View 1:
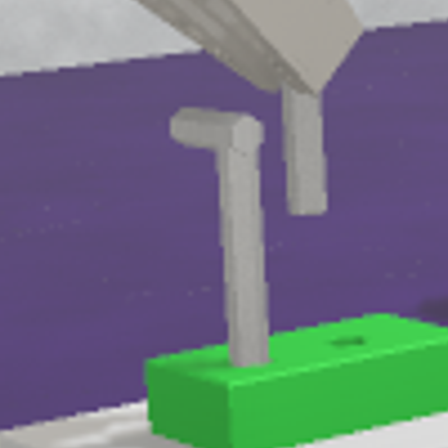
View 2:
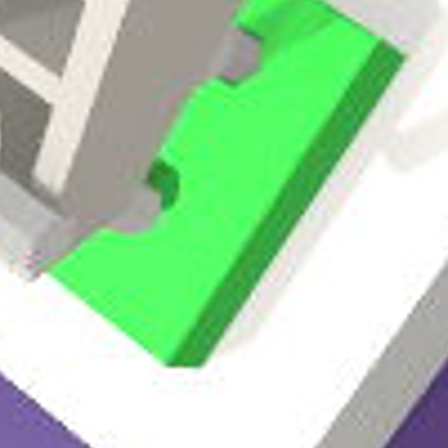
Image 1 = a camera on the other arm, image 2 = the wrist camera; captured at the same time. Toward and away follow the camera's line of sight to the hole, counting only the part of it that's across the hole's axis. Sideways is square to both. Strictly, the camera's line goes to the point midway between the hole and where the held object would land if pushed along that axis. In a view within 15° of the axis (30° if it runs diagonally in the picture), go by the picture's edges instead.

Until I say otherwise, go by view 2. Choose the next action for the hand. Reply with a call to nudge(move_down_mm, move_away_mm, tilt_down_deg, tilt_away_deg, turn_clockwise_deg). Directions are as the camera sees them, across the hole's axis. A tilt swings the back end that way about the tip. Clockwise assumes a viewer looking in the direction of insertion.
nudge(-2.3, 7.0, 0, 0, 0)
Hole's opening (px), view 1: (347, 341)
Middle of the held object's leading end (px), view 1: (307, 213)
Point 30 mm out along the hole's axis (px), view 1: (333, 107)
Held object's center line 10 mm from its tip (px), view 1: (303, 136)
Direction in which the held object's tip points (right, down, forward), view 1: [0.06, 1.00, 0.06]
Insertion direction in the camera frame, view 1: [0.06, 1.00, 0.06]
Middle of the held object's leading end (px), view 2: (140, 208)
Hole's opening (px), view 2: (154, 186)
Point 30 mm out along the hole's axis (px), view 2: (2, 140)
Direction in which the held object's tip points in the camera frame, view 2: [0.48, -0.06, 0.87]
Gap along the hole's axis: 15.8 mm
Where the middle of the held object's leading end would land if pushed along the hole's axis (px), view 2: (209, 227)
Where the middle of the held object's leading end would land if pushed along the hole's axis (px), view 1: (314, 333)
